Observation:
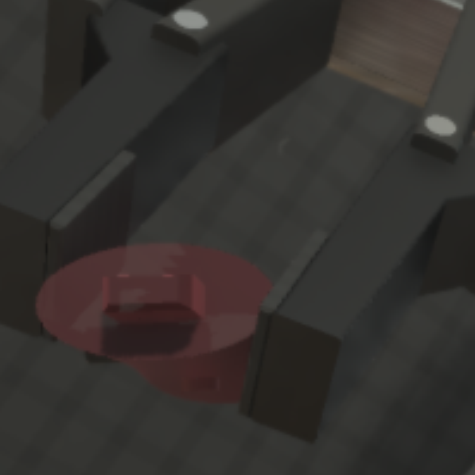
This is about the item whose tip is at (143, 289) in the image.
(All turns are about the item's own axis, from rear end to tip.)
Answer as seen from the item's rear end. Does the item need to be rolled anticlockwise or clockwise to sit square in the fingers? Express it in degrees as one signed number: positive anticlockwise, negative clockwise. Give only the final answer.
25
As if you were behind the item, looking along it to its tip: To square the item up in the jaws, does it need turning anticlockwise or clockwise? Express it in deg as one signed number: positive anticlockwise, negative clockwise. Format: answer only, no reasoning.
25
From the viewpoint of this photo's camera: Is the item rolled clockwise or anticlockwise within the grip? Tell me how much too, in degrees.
25° anticlockwise
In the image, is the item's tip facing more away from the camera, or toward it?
toward
